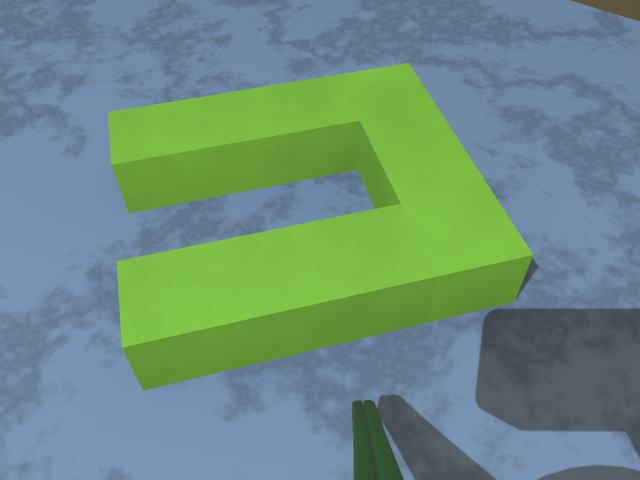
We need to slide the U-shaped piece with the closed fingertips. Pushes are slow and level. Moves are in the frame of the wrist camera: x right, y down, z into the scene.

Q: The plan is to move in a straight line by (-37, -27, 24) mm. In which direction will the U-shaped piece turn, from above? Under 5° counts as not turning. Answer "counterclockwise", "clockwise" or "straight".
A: clockwise
